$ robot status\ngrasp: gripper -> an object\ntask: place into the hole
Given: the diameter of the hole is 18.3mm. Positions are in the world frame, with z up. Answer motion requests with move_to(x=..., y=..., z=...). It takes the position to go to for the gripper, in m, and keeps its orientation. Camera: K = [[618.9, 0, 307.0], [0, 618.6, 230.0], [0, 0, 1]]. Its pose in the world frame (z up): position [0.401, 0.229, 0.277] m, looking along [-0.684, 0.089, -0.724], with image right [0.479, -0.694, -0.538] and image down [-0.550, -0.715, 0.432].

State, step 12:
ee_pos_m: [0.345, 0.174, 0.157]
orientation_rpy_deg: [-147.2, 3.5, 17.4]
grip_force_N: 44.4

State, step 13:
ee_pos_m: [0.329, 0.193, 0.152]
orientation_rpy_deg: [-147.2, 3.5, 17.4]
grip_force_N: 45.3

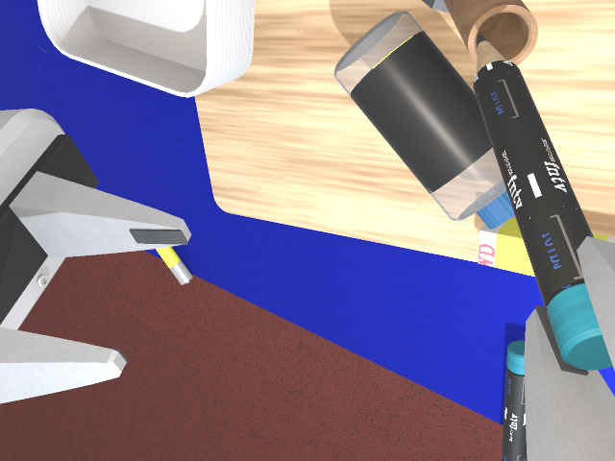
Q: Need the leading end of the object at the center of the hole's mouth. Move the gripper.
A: move_to(x=0.331, y=0.187, z=0.144)
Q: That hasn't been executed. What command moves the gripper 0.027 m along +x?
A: move_to(x=0.356, y=0.193, z=0.152)
